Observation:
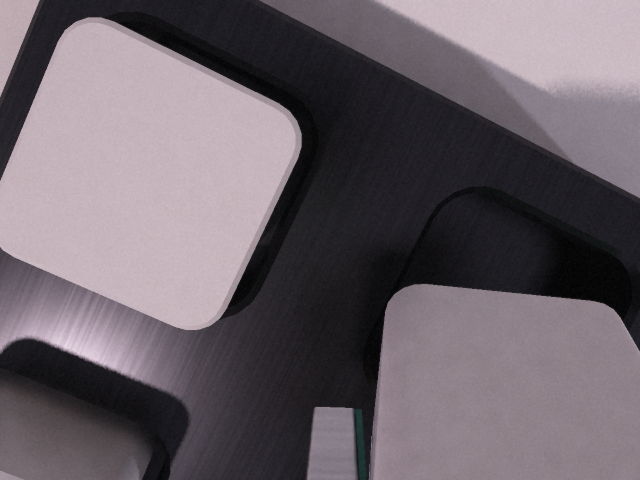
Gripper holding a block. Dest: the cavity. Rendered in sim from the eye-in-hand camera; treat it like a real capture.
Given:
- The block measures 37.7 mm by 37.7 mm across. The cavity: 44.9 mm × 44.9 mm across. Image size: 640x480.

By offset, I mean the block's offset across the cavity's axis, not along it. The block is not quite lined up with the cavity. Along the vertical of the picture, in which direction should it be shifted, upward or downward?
Upward
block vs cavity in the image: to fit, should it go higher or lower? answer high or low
high
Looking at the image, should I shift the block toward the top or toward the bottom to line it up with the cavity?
Shift it toward the top of the image.
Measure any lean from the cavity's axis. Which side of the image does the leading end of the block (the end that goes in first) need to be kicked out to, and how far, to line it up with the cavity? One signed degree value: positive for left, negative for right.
10°
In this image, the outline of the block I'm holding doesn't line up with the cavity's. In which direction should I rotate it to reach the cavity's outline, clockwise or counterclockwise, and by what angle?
Clockwise, 23°.
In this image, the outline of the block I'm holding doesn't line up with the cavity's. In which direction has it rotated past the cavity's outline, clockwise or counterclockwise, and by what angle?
Counterclockwise, 23°.
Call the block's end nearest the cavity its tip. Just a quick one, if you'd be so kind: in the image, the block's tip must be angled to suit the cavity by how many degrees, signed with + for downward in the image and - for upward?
+16°
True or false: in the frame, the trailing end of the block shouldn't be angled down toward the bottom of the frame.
True
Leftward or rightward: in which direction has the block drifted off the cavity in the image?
Leftward
